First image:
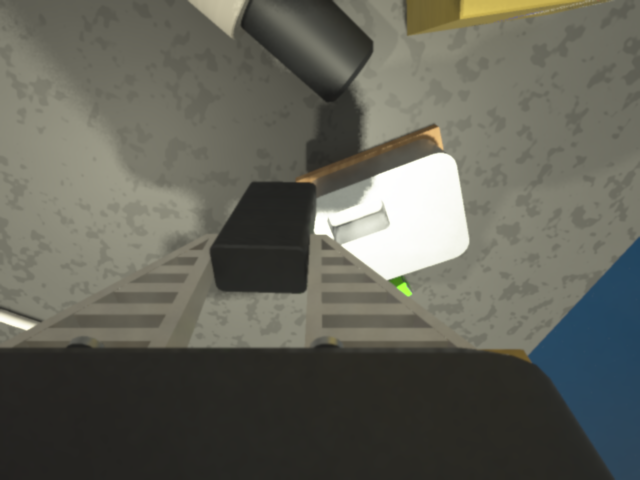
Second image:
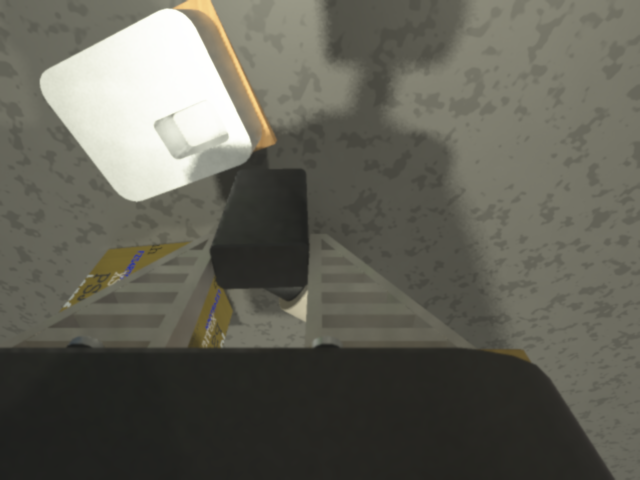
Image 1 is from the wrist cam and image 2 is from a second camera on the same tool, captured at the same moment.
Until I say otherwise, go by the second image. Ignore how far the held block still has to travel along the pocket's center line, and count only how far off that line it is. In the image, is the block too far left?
No
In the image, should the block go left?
Yes
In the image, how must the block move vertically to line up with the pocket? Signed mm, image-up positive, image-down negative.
+17.4 mm
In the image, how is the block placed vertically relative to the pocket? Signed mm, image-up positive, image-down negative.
-17.4 mm
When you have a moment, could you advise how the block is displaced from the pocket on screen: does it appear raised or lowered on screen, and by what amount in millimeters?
Lowered, 17.4 mm
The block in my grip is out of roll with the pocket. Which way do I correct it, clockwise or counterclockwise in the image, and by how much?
Counterclockwise, by 21°.
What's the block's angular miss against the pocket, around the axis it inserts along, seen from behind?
21 degrees clockwise
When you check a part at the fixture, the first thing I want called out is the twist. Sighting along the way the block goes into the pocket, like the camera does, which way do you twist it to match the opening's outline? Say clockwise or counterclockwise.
counterclockwise
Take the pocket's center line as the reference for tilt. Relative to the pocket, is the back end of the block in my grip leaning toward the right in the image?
Yes
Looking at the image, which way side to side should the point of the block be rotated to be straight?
Right
